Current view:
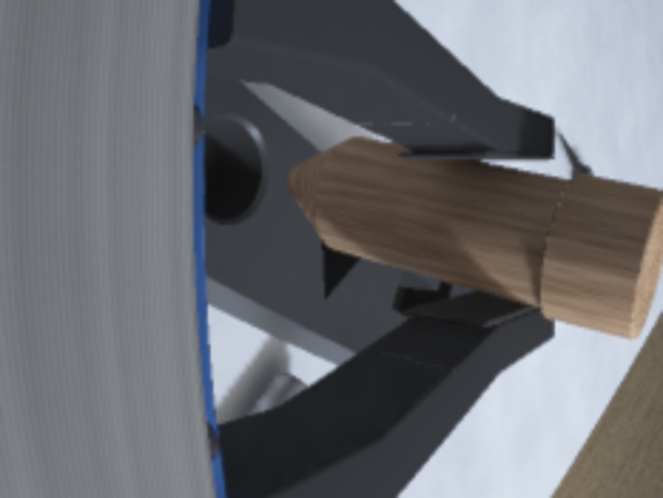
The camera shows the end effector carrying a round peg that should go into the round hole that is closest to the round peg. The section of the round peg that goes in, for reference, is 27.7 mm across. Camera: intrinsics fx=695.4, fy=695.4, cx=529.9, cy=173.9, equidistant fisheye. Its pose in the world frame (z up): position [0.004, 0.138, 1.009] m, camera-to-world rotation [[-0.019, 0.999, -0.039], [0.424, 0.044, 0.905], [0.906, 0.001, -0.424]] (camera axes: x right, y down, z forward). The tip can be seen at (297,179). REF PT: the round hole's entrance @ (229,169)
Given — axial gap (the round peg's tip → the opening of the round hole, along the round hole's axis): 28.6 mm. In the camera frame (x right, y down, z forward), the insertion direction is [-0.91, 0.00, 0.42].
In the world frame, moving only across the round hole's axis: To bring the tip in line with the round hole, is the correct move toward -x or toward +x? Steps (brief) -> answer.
Move toward the bottom of the picture ≈ -2.6 mm, along [1.00, 0.04, 0.00]
Move away from the viewer ≈ 1.7 mm, along [-0.04, 1.00, 0.00]
x: -2.6 × 1.0 + 1.7 × -0.04 = -2.7 mm
Answer: -x
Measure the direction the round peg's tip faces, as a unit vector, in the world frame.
[-0.19, -0.12, -0.98]
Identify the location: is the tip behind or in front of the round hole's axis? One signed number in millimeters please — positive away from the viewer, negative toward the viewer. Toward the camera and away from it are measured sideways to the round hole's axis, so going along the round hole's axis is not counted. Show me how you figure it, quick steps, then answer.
Tip at (297,179), round hole at (229,169)
Gap along the axis ≈ 28.6 mm
Pushed straight in, it lands at (225,178)
Its miss has a component of 4.7 px toward the viewer
Scale that way ≈ 2.68 px/mm
Offset = 4.7 / 2.68 = 1.8 mm
Answer: -1.8
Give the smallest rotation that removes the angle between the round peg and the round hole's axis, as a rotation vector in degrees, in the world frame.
[7, -11, 0]
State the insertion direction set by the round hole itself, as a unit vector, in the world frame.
[0.00, 0.00, -1.00]
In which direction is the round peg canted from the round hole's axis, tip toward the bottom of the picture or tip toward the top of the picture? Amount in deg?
Up, 11°
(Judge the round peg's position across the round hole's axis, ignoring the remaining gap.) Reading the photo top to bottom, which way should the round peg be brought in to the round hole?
Toward the top
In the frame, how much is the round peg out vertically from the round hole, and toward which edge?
2.6 mm, toward the bottom edge
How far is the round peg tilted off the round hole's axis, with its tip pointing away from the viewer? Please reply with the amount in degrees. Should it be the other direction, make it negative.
-6
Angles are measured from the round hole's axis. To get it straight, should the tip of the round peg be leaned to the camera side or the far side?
Lean it 6° to the far side.
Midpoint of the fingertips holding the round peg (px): (514,227)
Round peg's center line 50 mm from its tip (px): (475,224)
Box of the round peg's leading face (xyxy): [287, 164, 306, 194]
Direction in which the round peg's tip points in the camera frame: [-0.93, -0.19, 0.32]
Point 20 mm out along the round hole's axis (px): (278,169)
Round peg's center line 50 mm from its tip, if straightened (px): (467,180)
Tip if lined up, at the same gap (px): (301,169)
